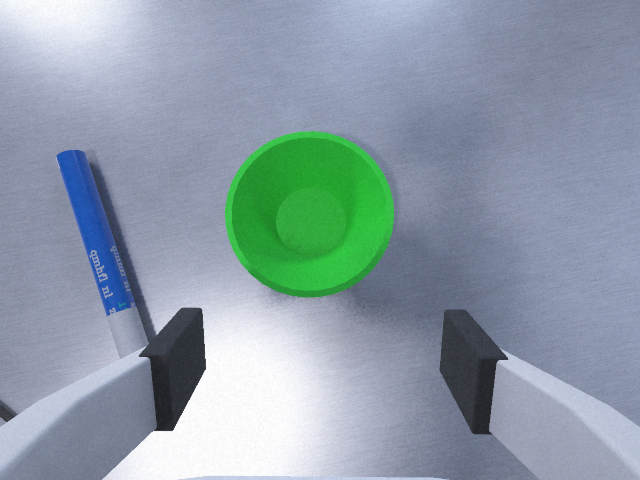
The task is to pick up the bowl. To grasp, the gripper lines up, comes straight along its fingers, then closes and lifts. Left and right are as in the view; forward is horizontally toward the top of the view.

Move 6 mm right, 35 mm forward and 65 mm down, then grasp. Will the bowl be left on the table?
Yes

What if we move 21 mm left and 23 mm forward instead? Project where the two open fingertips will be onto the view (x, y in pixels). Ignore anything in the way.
[153, 279] and [385, 280]

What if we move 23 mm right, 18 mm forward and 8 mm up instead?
[262, 292] and [509, 293]

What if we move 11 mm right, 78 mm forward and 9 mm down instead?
[244, 150] and [455, 151]

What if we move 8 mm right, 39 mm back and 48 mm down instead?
[247, 408] and [431, 410]

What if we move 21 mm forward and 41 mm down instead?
[230, 285] and [415, 286]

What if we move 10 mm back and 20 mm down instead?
[217, 357] and [428, 358]

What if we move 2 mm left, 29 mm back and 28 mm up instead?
[169, 446] and [466, 449]

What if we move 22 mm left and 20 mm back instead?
[143, 394] and [383, 396]
